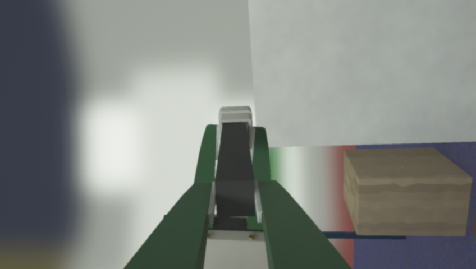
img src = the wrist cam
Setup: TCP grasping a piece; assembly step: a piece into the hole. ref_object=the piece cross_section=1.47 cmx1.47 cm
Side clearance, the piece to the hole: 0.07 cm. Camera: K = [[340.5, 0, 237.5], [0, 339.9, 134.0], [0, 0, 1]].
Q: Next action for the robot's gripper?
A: Move the piece 1 mm to the right. Then slide it straight in.

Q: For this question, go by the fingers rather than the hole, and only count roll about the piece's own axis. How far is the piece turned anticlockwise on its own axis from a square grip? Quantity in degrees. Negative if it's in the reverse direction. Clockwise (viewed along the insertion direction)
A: 0
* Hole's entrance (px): (235, 134)
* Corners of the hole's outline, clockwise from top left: (222, 122), (248, 121), (249, 146), (223, 147)
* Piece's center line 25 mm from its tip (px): (234, 147)
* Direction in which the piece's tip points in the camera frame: [-0.01, -0.27, 0.96]
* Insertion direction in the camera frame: [-0.01, -0.27, 0.96]
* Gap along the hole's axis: 0 mm
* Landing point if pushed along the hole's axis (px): (234, 135)
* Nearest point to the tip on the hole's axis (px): (235, 134)
